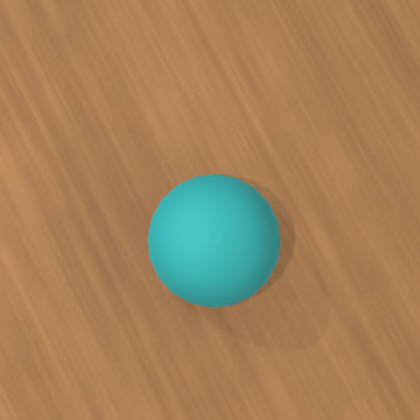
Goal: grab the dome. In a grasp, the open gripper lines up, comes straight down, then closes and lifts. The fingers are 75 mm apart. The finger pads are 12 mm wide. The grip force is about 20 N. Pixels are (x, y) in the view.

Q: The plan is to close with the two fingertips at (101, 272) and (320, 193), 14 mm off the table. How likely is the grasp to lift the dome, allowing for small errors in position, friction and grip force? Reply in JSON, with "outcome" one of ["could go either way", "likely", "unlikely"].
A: {"outcome": "could go either way"}
